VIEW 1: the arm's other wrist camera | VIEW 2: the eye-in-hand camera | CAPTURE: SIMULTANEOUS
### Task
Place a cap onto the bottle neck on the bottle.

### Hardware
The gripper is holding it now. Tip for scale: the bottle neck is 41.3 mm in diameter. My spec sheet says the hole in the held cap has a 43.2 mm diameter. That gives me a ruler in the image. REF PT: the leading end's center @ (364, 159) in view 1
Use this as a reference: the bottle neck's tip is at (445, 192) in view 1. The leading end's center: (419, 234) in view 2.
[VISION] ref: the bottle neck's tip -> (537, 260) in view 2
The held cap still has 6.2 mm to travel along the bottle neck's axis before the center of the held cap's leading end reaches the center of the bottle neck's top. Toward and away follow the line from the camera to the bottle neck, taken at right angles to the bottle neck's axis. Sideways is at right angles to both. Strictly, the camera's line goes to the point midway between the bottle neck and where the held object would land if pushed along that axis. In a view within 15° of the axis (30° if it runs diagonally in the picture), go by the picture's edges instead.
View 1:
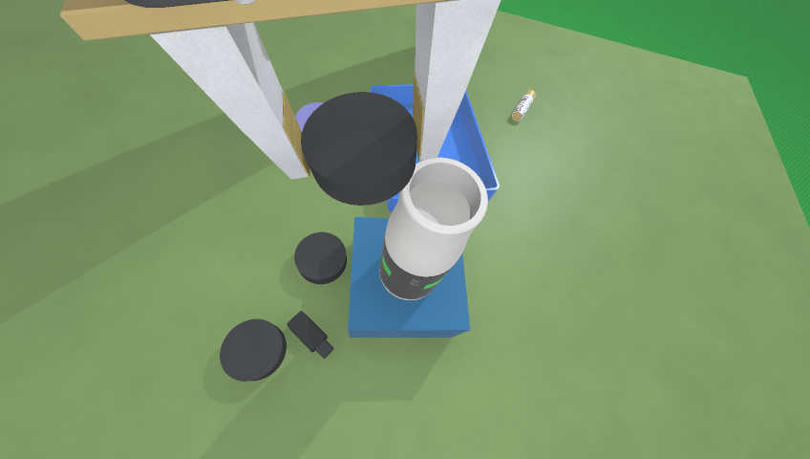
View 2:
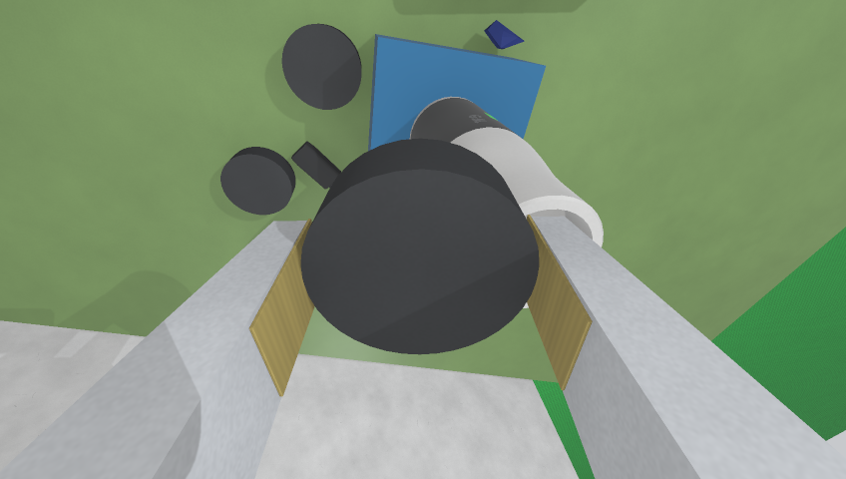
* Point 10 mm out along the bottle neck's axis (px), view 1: (451, 180)
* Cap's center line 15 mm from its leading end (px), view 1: (359, 137)
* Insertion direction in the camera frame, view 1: [-0.13, 0.42, 0.90]
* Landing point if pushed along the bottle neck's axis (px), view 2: (416, 221)
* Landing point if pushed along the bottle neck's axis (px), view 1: (364, 168)
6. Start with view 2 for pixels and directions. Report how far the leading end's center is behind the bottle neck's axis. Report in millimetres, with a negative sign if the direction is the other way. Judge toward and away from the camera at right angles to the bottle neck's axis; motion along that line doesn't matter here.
-31.2
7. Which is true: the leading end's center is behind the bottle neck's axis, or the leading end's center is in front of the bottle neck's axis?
In front
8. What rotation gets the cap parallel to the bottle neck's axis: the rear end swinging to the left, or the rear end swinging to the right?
Right
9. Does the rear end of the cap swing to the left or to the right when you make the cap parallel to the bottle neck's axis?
Right
